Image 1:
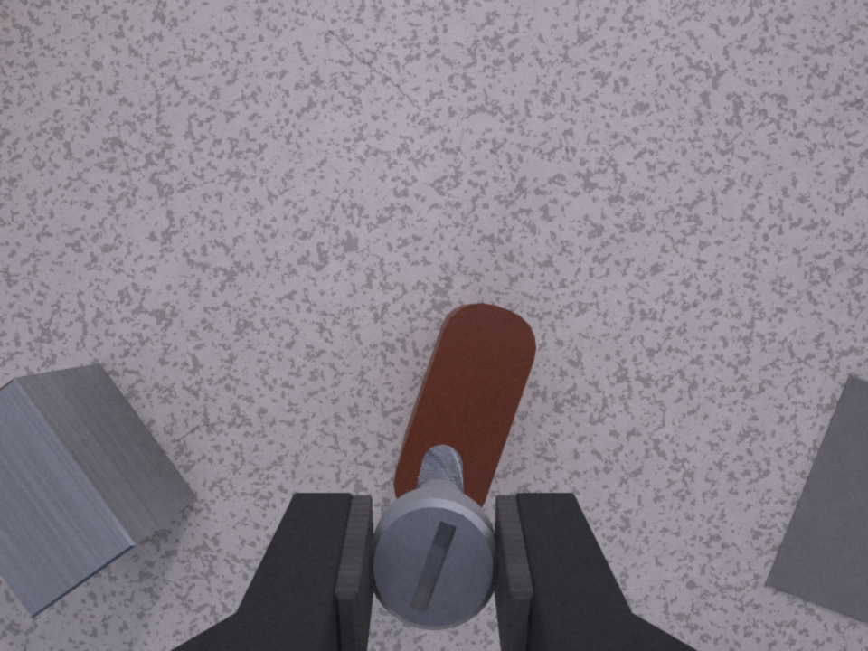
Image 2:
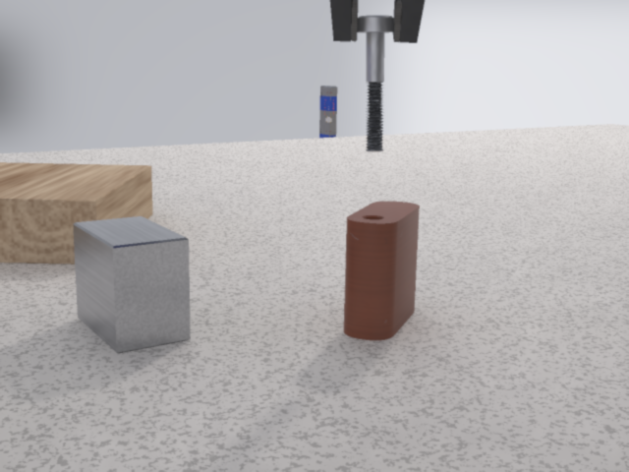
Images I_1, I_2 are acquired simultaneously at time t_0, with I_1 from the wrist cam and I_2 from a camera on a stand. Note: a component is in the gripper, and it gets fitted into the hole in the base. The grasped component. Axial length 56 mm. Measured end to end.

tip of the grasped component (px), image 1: (442, 464)
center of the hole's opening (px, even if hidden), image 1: (440, 476)
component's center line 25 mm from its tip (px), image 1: (439, 497)
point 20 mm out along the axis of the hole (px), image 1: (441, 500)
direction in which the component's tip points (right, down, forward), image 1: [0.03, 0.00, 1.00]
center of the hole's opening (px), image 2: (372, 217)
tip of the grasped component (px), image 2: (374, 151)
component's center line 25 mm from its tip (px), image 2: (375, 91)
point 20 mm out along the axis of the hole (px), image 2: (374, 170)
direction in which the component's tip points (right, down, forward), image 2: [0.01, 0.98, 0.20]
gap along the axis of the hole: 27.1 mm
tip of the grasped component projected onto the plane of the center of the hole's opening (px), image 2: (372, 213)
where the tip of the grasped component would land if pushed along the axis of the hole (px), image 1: (441, 437)
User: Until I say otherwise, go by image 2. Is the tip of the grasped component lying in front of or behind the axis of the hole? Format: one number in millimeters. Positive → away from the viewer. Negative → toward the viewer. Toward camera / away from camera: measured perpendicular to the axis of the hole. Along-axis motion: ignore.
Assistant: 9.2
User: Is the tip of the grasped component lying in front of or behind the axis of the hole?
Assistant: behind
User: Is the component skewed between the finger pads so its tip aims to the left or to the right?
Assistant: right
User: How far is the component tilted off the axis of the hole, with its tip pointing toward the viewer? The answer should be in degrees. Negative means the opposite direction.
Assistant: 1
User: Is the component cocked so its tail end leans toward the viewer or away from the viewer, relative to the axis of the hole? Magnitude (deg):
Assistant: 1° away
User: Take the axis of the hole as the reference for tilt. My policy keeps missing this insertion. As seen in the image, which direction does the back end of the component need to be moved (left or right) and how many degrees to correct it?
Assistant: Right, 2 degrees
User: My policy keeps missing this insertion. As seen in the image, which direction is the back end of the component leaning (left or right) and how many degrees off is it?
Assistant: Left, 2 degrees
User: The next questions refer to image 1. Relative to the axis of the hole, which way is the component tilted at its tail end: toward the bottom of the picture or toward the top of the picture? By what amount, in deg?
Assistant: 1° up
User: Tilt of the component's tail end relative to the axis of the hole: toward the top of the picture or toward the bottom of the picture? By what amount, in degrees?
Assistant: 1° up
